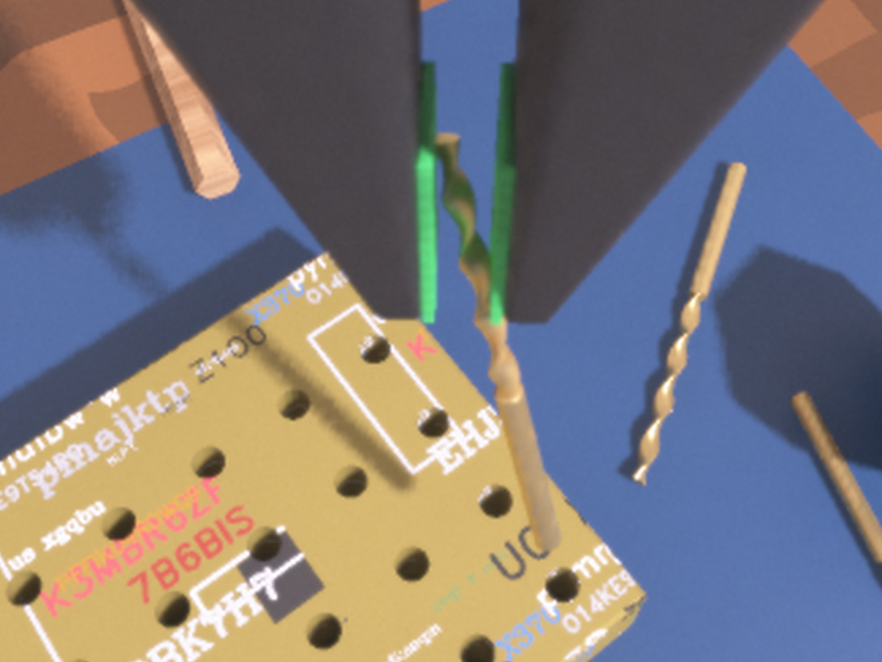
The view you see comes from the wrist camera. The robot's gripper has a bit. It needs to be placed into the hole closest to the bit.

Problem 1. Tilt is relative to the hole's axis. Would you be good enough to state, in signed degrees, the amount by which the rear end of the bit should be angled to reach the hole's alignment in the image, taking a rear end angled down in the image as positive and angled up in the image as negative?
+18°
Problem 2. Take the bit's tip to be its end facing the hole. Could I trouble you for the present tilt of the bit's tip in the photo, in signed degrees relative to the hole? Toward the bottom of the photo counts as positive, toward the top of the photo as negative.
+18°
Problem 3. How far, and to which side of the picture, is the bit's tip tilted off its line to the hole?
12° to the right
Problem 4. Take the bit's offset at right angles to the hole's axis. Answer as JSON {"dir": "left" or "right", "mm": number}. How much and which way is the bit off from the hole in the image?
{"dir": "left", "mm": 3.3}
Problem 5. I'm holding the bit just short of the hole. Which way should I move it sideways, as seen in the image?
Right.
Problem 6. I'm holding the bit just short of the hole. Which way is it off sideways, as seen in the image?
Left.
